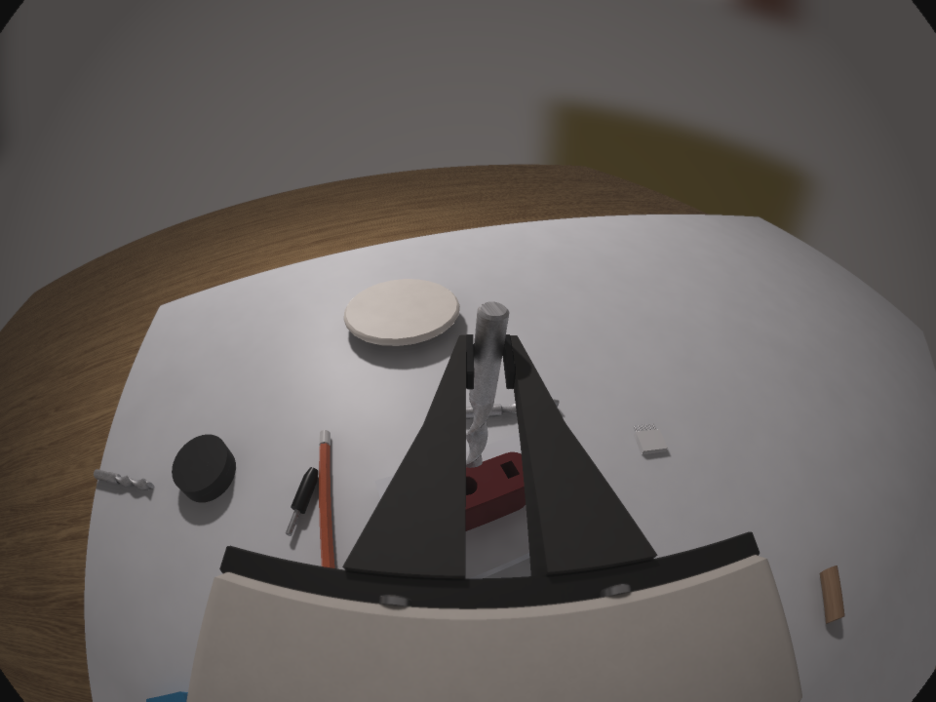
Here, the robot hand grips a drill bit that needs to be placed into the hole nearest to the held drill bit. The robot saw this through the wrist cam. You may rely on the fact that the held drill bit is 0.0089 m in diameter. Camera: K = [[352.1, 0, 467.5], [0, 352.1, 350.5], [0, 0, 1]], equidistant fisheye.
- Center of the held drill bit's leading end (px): x=472, y=463
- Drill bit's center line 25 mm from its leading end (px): x=477, y=429
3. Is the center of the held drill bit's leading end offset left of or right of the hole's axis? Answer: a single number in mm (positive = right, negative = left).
2.0
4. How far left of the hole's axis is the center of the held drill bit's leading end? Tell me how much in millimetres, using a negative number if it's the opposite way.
-2.0
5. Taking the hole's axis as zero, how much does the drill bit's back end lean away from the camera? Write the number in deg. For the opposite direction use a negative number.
-1
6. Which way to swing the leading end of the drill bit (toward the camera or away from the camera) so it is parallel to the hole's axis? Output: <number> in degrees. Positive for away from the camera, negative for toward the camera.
-1
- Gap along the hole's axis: 25.1 mm
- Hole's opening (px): x=467, y=485
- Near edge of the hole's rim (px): x=466, y=494
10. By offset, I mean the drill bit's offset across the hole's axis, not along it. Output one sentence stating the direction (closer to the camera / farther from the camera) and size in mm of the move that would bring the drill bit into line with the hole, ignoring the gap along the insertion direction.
Move it 2.7 mm farther from the camera.
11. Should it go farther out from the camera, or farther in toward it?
Farther out from the camera, 2.7 mm.
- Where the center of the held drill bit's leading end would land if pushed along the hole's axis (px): x=470, y=490
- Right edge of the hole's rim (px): x=477, y=486
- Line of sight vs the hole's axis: 29°
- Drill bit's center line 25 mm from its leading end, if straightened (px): x=474, y=428
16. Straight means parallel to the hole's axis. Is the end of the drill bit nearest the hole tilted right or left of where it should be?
left
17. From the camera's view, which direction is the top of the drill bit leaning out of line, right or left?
Right
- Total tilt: 3°
